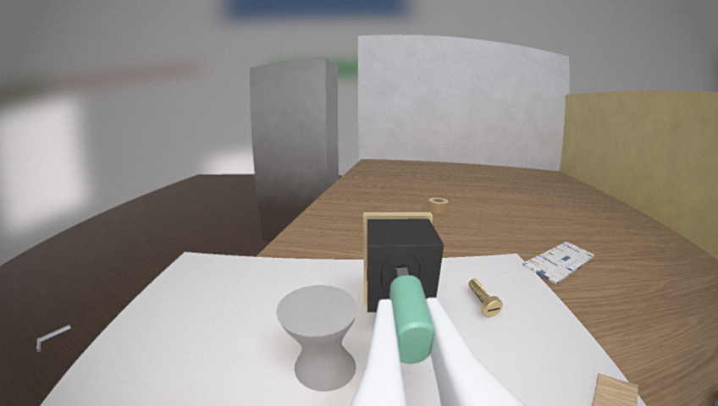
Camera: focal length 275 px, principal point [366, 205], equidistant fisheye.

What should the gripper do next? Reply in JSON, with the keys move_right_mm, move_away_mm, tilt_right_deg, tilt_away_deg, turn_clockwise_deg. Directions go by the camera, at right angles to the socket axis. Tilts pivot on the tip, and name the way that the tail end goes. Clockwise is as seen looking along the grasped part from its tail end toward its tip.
{"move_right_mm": -0.1, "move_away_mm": 0.1, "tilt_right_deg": 0, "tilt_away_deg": 0, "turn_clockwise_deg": 0}
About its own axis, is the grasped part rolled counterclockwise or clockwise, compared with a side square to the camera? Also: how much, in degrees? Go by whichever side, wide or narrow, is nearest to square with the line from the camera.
Clockwise, 13°
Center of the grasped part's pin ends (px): [401, 277]
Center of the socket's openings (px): [400, 275]
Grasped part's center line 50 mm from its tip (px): [412, 332]
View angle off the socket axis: 34°
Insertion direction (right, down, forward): [0.00, -0.31, 0.95]
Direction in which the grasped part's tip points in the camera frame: [0.00, -0.31, 0.95]
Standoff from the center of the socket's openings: 2.0 mm
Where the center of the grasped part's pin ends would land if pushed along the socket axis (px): [400, 275]
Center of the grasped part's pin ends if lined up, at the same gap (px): [400, 277]
